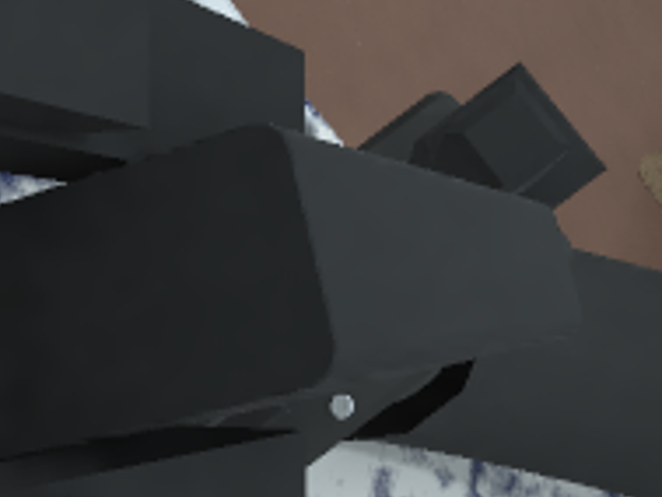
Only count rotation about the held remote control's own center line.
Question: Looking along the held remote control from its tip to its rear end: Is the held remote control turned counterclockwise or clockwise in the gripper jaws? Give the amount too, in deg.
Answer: 13 deg clockwise
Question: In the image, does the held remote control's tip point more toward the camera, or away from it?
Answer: Away
